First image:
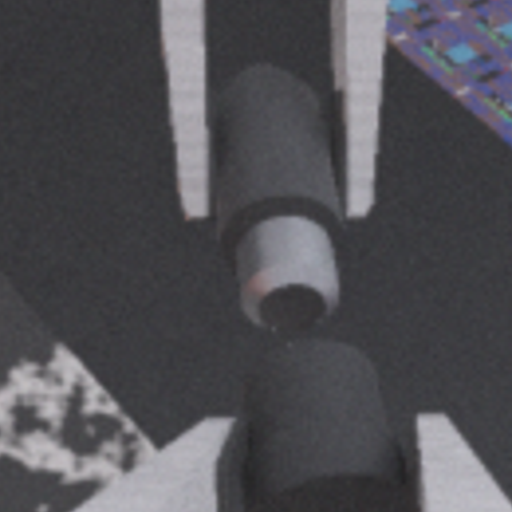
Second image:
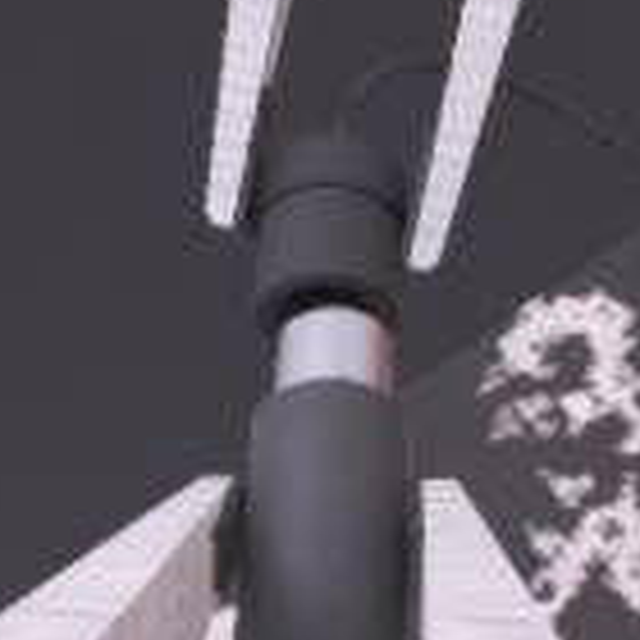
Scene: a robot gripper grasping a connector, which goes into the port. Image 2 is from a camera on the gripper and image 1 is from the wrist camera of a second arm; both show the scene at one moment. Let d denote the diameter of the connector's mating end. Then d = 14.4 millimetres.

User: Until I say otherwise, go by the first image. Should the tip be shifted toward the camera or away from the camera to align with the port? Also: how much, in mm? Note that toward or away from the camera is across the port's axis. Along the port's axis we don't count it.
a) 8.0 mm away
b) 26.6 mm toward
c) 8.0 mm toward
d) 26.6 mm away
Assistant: a
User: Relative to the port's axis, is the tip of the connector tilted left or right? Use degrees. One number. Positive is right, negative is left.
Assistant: -1
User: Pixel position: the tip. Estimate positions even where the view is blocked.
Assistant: (292, 308)
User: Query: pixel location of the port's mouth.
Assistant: (308, 382)
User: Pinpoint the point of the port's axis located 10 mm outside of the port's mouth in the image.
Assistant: (299, 331)
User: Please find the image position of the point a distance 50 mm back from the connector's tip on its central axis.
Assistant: (263, 102)
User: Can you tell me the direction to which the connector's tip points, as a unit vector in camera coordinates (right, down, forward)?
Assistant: [0.14, 0.75, -0.65]
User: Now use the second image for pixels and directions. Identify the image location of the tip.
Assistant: (336, 330)
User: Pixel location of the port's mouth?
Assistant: (326, 318)
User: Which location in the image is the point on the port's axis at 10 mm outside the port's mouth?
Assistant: (324, 379)
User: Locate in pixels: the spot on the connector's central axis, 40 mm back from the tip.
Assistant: (321, 625)
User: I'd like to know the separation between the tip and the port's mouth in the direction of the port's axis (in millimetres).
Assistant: 7.8 mm
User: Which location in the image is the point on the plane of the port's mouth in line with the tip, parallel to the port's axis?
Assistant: (338, 282)
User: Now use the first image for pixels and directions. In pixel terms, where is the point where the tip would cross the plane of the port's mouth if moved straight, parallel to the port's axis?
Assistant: (298, 348)
